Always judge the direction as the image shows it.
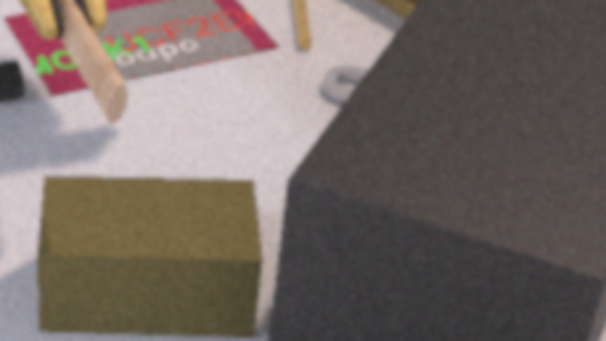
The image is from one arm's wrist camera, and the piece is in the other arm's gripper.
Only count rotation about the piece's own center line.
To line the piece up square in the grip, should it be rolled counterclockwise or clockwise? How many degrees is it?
counterclockwise, 12°

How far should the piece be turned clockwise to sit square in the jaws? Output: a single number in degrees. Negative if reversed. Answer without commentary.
-12

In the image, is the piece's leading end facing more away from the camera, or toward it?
toward
